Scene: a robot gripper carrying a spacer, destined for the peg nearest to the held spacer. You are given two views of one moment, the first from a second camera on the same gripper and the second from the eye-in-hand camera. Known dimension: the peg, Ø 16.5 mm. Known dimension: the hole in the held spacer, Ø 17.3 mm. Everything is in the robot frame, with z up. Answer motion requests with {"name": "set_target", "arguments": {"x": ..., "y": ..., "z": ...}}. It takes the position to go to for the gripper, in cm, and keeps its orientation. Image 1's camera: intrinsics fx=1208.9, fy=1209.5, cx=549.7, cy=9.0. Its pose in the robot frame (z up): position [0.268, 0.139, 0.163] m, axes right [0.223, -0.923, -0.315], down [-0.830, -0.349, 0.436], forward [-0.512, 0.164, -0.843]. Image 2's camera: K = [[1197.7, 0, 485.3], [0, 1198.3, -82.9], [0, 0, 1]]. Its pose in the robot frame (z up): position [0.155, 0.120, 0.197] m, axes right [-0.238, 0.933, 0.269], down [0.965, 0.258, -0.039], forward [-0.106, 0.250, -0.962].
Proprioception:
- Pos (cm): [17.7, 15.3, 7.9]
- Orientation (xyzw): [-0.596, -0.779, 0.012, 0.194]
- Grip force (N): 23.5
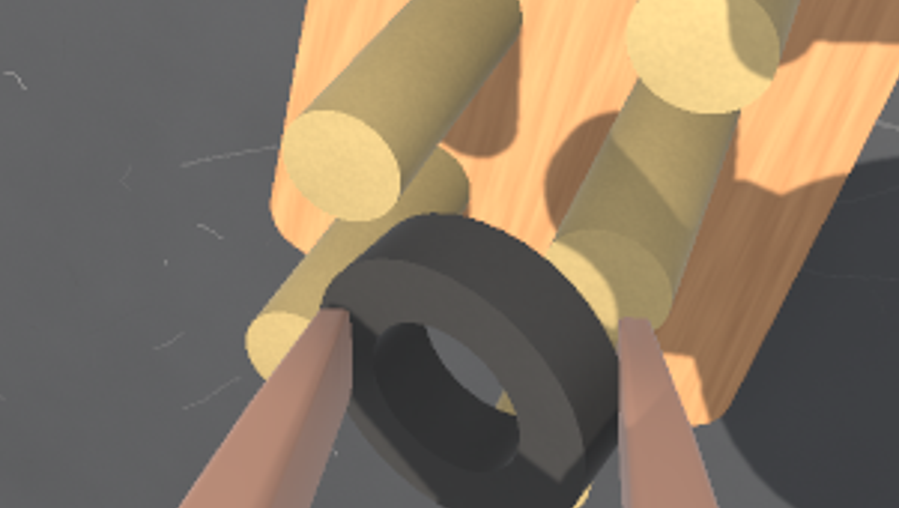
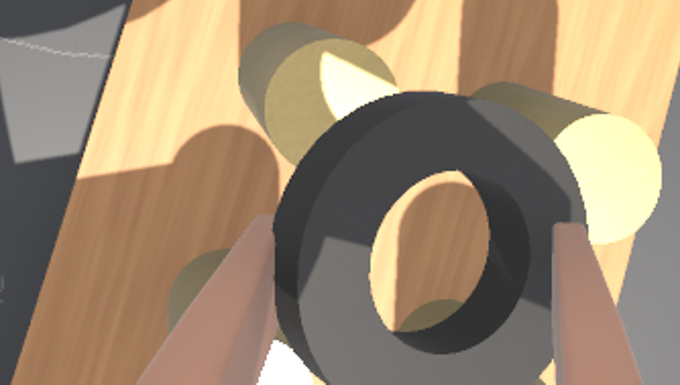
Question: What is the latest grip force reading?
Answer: 23.5 N

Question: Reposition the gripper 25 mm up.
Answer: {"name": "set_target", "arguments": {"x": 17.7, "y": 15.3, "z": 10.4}}
